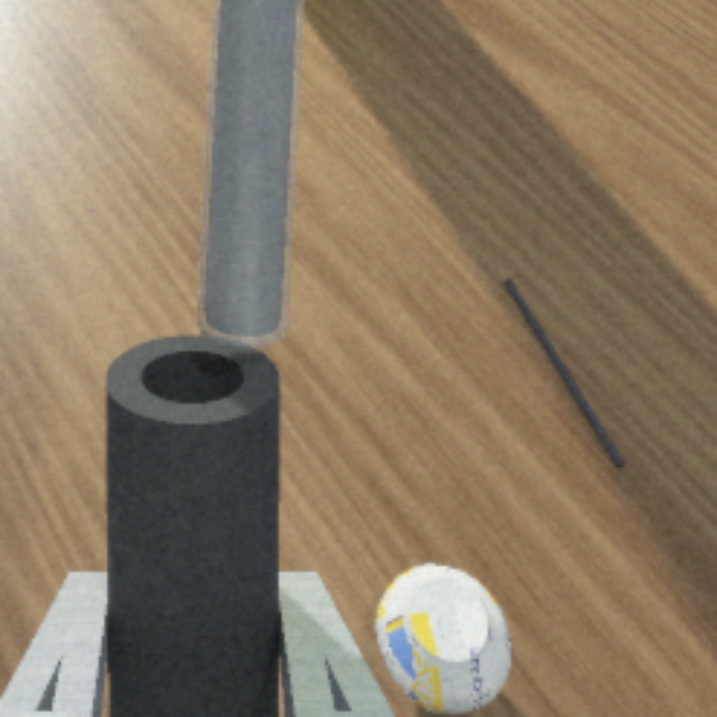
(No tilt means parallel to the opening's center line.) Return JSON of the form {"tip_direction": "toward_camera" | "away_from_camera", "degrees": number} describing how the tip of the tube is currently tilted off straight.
{"tip_direction": "toward_camera", "degrees": 8}
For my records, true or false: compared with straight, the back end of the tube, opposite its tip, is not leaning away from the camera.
False
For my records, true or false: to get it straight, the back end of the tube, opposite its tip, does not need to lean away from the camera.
True
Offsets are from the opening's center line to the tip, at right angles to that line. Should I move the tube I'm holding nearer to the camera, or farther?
I should move it nearer.
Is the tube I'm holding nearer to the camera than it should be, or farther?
It's farther than it should be.
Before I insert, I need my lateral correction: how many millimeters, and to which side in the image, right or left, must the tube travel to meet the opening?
4.7 mm, left
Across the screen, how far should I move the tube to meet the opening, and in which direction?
4.7 mm to the left
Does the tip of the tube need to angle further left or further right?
Further right
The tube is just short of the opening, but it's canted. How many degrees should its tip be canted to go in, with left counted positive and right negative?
-3°
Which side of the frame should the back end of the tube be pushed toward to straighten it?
Left
